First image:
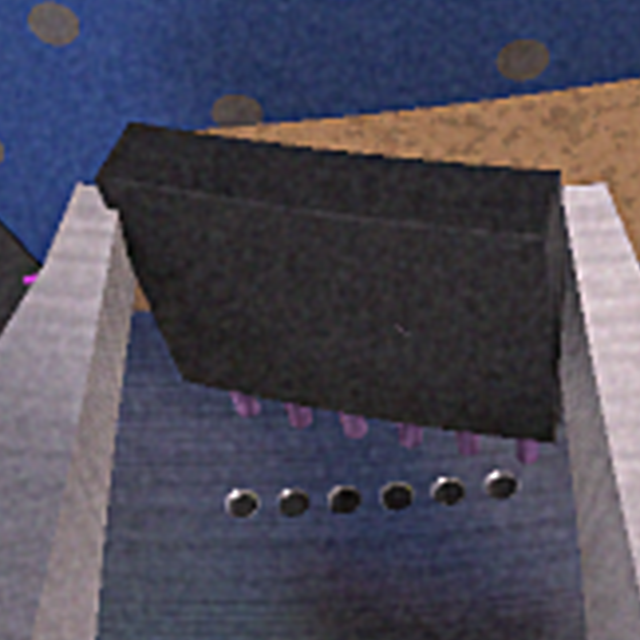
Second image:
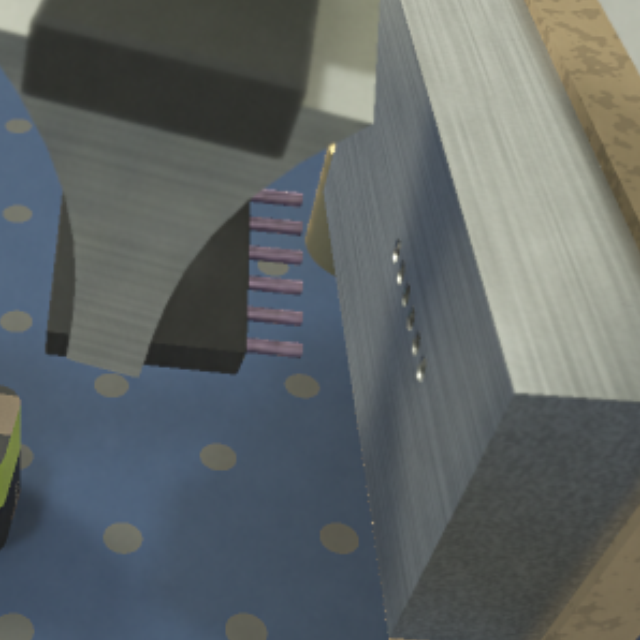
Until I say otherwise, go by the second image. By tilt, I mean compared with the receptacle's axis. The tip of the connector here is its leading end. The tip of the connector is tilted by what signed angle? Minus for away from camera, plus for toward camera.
-2°

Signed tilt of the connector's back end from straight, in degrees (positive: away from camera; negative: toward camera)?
-2°

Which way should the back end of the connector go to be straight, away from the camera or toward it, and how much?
Away from the camera, 2 degrees.

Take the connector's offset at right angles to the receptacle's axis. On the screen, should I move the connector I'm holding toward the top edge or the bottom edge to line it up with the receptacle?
bottom

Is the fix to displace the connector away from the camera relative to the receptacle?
No

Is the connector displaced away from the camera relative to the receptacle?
Yes

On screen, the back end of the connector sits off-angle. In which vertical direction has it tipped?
Up
